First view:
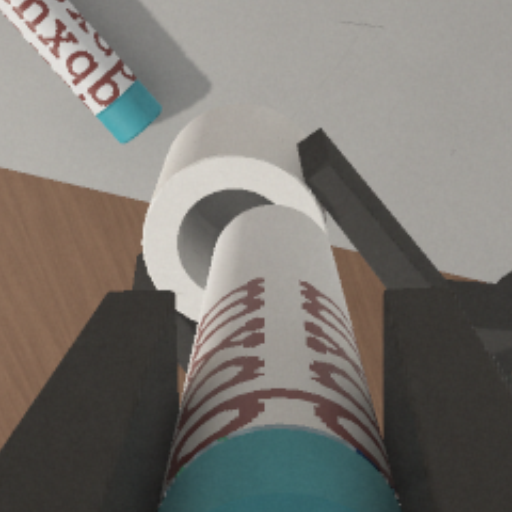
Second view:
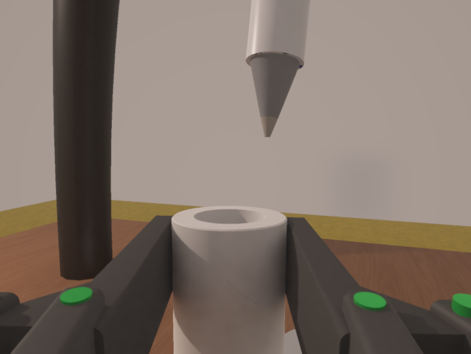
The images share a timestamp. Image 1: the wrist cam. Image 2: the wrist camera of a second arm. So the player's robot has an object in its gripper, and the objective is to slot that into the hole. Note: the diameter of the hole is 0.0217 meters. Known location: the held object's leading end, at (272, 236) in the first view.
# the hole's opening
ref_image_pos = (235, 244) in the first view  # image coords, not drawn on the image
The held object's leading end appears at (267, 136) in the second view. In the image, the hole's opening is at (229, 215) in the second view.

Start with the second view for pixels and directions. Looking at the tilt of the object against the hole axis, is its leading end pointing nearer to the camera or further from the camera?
Nearer
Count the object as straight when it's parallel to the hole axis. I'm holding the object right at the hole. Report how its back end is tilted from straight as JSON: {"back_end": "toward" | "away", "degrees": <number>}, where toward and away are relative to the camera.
{"back_end": "away", "degrees": 6}
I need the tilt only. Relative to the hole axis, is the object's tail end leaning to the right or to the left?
Right
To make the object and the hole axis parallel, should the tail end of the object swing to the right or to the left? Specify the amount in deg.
Left, 5 degrees
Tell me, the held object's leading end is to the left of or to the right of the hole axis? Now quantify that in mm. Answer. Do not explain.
Right, 11.4 mm
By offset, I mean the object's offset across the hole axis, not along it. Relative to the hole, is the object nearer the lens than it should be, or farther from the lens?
Farther
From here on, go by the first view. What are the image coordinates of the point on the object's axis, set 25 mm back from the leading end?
(273, 267)
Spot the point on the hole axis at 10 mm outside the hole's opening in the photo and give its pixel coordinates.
(232, 262)
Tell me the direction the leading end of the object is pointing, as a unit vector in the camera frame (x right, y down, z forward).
[-0.01, -0.15, 0.99]
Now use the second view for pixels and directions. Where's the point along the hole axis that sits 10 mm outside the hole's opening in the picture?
(229, 182)
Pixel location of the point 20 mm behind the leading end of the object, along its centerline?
(273, 71)
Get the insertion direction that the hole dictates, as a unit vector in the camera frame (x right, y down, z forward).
[0.00, 0.99, 0.11]
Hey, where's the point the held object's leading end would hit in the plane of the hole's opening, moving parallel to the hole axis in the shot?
(266, 213)
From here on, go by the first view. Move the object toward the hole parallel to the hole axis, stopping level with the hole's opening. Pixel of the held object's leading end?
(273, 194)
